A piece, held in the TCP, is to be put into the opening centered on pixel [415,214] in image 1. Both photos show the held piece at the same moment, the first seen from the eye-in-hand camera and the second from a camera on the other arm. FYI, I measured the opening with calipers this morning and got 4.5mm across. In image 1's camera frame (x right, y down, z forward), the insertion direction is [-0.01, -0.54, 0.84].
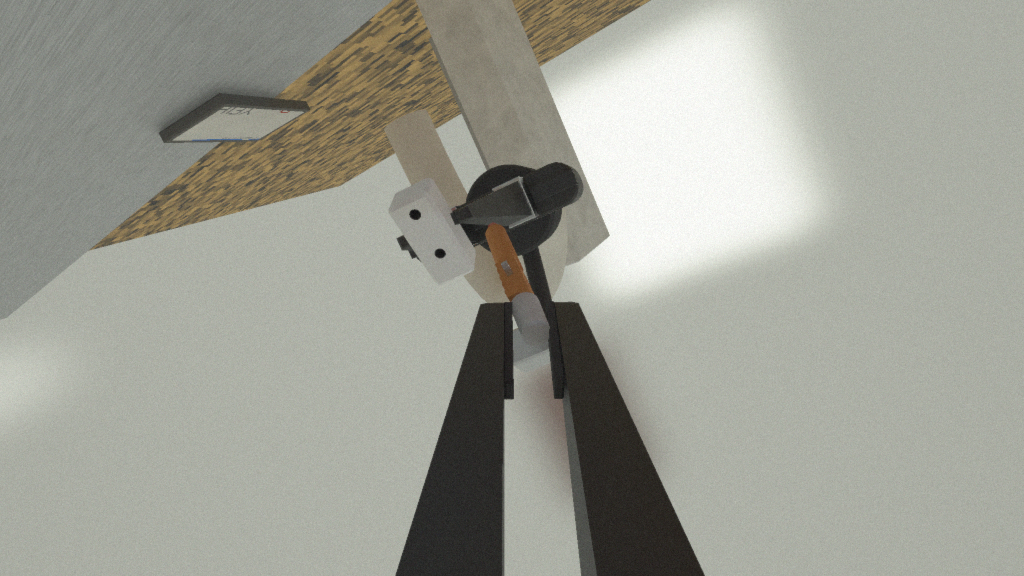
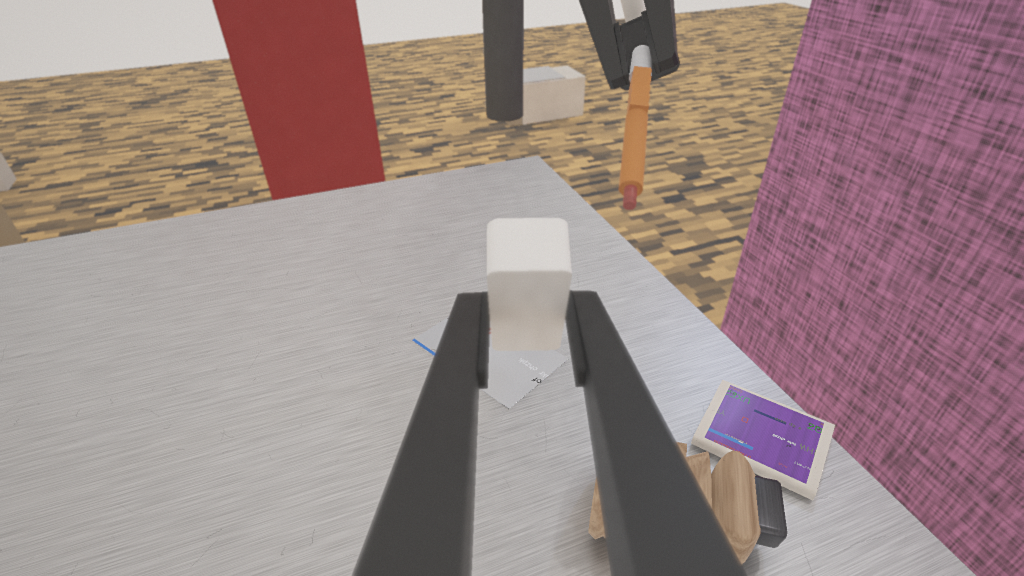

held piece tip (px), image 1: [493, 227]
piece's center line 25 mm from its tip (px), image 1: [503, 253]
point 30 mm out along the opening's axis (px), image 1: [403, 250]
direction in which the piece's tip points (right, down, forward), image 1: [-0.16, -0.43, 0.89]
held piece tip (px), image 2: [629, 205]
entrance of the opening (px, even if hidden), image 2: [526, 290]
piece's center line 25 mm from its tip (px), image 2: [634, 148]
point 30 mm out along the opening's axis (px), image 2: [523, 208]
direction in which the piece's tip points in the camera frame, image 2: [-0.18, 0.82, -0.55]
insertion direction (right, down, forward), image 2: [0.02, 0.85, -0.52]
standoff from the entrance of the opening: 23.2 mm
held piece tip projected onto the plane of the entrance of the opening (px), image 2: [640, 271]
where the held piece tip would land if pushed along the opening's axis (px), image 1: [494, 201]
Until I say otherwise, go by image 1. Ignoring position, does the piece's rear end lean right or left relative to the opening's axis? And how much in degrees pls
7° right
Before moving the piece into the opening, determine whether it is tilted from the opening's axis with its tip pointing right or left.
left
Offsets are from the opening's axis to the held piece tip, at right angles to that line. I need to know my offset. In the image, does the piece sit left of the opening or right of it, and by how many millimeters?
Right of it, 29.9 mm
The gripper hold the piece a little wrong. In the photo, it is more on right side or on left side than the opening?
Right side
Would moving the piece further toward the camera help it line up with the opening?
No
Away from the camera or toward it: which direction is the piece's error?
Toward the camera.
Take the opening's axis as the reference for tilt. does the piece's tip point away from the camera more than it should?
yes
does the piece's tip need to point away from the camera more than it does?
no
